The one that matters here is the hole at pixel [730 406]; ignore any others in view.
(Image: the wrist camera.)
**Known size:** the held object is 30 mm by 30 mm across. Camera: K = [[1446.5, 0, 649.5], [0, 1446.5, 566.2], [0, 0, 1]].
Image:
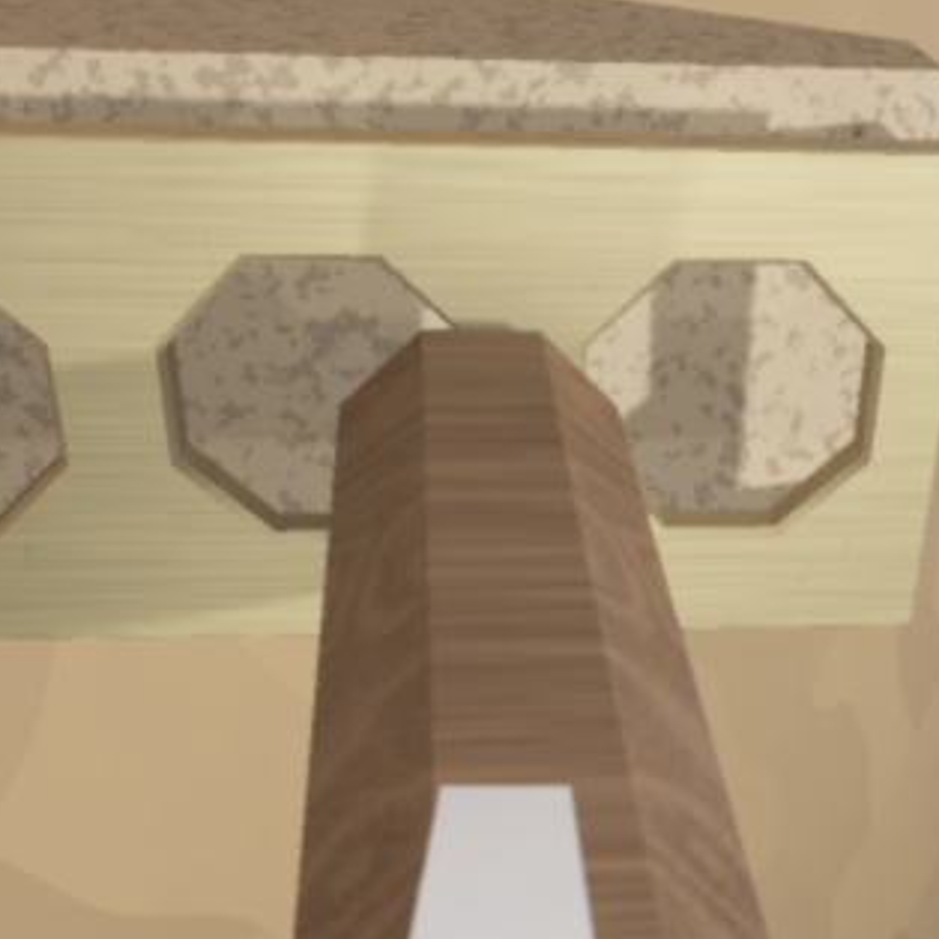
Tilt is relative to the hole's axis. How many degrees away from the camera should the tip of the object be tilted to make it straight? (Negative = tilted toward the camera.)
2°
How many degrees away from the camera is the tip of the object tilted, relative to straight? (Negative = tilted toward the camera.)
-2°
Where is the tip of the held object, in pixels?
x=479, y=456
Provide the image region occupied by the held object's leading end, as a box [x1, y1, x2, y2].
[340, 329, 616, 571]
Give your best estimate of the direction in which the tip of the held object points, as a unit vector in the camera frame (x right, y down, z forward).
[-0.14, -0.53, 0.84]
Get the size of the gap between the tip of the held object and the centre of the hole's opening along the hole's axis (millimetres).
3.8 mm
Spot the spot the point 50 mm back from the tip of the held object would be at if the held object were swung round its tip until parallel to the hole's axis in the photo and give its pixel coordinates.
x=477, y=725
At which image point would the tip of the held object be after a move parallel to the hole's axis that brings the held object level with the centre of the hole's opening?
x=479, y=441
